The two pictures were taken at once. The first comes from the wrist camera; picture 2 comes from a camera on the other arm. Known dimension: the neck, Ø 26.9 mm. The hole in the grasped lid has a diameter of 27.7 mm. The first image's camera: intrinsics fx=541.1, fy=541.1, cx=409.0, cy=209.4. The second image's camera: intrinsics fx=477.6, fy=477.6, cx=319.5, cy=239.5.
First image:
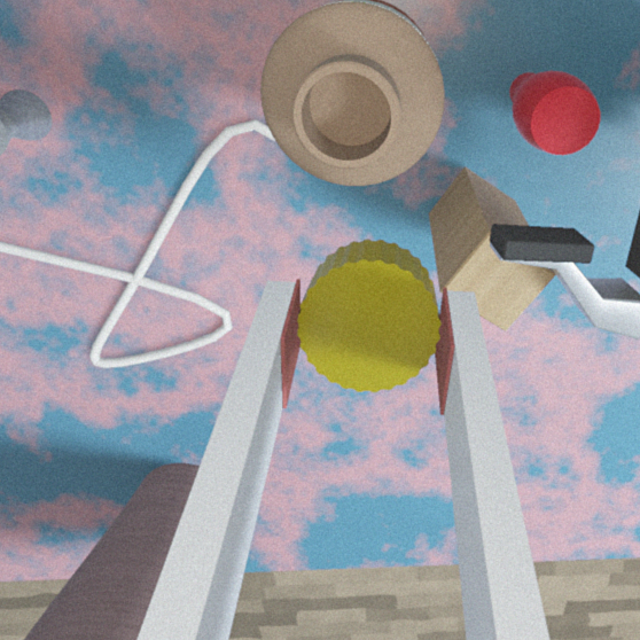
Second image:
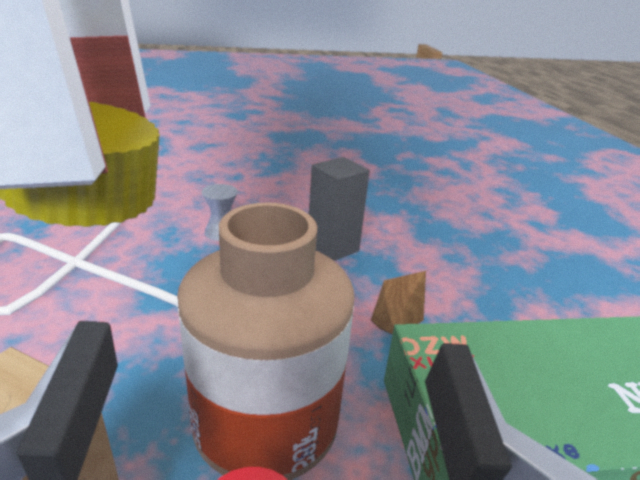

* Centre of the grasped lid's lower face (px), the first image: [372, 299]
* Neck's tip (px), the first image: [346, 117]
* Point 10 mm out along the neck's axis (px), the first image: [342, 127]
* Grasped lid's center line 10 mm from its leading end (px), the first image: [370, 316]
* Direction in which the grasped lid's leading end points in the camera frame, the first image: [-0.02, -0.22, 0.97]
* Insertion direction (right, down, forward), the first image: [-0.02, -0.38, 0.92]
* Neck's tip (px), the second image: [268, 224]
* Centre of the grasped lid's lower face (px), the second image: [82, 191]
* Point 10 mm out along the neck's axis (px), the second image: [268, 191]
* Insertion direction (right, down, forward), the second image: [-0.07, 0.85, 0.52]
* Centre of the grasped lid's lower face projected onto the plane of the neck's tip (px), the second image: [92, 239]
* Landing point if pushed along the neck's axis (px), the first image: [374, 274]

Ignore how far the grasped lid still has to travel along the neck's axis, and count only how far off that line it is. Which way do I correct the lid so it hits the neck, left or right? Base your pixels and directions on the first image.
left

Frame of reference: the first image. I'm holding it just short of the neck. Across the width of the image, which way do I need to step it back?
To the left.

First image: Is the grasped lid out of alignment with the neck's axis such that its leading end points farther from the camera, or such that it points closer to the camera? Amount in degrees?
9° farther

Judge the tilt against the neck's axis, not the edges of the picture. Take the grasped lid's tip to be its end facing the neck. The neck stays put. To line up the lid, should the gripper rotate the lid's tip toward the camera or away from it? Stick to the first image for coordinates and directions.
Rotate the tip 9° toward the camera.

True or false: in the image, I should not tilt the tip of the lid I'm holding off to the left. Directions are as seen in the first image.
False

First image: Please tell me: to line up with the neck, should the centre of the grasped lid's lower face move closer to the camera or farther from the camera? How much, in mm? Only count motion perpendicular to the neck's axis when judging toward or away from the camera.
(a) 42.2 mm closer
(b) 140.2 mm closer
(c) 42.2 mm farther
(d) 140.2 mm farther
a
